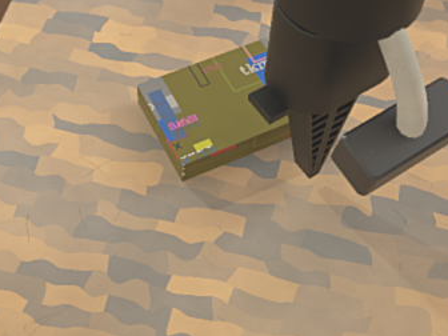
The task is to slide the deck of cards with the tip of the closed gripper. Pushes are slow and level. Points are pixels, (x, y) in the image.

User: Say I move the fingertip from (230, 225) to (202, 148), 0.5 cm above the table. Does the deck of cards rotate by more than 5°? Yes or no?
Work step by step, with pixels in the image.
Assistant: In the image, it goes mostly up.
The center of mass is at (226, 106). Projected to the push's height, it's at (225, 110).
The push's line passes left of the center of mass.
Pushing up, left of the center of mass, turns it clockwise.
Answer: Yes
